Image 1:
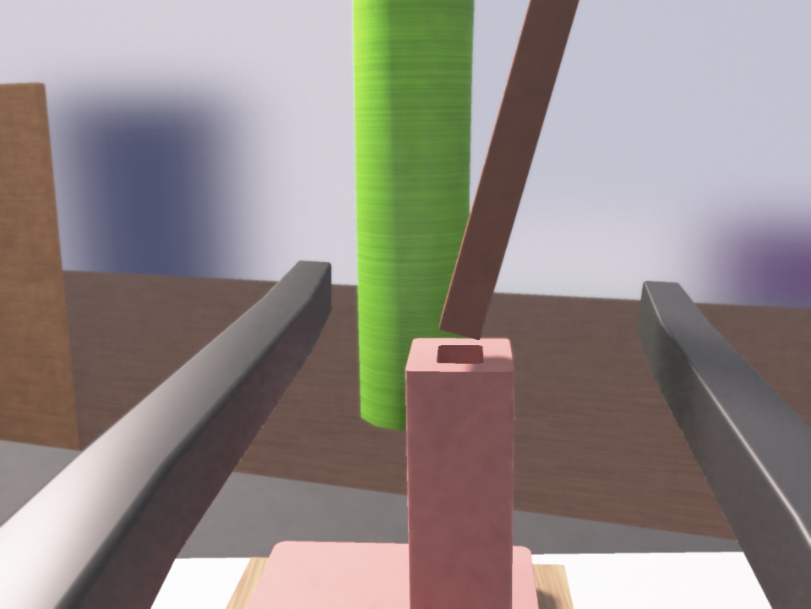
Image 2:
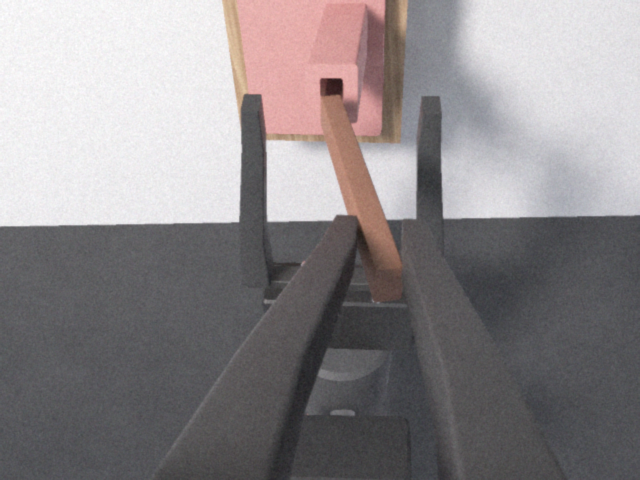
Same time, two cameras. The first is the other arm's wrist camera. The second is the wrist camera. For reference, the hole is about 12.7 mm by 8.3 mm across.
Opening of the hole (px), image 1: (460, 353)
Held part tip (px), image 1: (460, 325)
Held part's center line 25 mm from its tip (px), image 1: (499, 187)
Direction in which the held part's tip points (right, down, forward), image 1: [-0.25, 0.93, 0.27]
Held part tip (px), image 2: (330, 110)
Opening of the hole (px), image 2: (331, 94)
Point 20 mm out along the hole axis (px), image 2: (325, 122)
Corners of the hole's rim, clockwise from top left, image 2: (319, 77), (343, 78), (343, 111), (320, 110)
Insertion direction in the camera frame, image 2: [0.11, -0.63, 0.76]
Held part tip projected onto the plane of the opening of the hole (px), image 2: (332, 102)
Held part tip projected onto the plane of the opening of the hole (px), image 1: (460, 358)
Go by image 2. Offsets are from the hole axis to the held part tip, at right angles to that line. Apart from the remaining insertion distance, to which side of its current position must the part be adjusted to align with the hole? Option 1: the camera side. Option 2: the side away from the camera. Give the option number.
1
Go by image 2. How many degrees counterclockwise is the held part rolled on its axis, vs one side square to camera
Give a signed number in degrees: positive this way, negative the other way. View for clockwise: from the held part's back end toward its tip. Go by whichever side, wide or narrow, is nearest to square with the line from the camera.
-16
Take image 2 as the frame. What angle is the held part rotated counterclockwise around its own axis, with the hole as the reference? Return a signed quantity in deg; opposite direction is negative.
-2
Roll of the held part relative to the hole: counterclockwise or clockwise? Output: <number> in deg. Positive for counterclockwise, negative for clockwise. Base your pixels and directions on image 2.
-2
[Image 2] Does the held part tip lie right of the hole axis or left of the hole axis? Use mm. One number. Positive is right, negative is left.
0.8
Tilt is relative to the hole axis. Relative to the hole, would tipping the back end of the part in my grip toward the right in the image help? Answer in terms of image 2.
No
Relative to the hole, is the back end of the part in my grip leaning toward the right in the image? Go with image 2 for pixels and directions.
Yes
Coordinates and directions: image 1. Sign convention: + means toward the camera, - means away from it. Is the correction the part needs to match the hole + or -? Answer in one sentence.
The correction is -.
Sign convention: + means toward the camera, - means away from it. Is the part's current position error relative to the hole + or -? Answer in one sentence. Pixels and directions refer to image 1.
The error is +.
